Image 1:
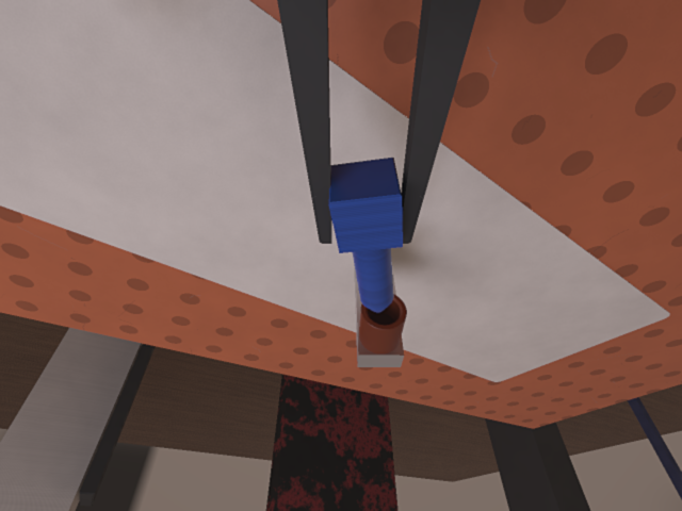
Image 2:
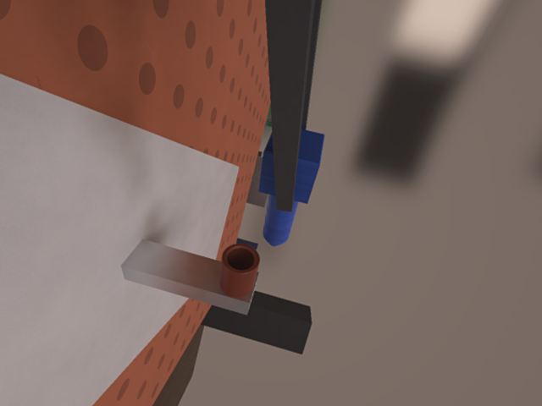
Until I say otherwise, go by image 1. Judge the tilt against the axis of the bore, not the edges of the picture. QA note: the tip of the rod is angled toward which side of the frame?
Right
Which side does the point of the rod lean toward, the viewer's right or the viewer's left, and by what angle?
The viewer's right, 8°
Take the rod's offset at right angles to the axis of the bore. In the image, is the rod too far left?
Yes
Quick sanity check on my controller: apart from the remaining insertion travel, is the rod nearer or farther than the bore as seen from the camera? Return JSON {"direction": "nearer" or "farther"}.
{"direction": "nearer"}
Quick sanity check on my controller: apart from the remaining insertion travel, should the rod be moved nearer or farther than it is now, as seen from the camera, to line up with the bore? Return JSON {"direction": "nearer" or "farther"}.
{"direction": "farther"}
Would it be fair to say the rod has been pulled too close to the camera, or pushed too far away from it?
pulled
